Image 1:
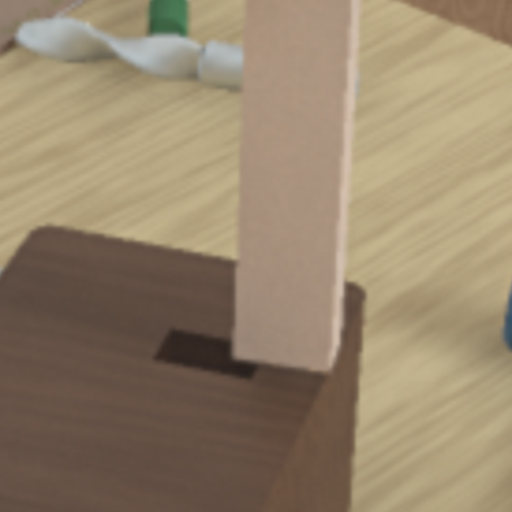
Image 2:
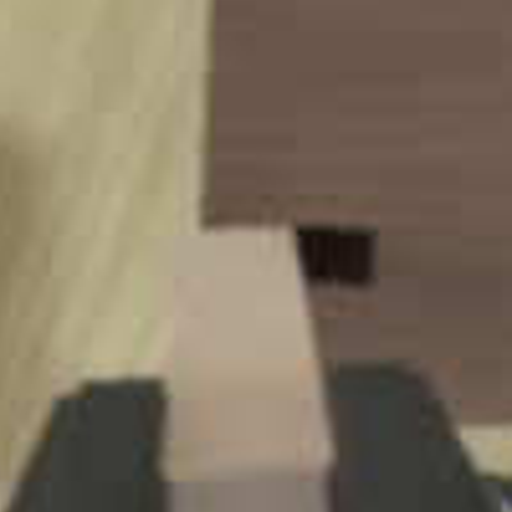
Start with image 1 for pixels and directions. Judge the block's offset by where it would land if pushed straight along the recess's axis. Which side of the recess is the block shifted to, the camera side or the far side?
The camera side, 3.9 mm.

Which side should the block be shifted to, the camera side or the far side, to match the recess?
The far side, 3.9 mm.

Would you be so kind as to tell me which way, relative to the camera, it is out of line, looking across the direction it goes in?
Toward the camera

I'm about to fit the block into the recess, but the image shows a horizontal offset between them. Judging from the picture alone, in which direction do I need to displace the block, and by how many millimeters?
Left, 11.4 mm.
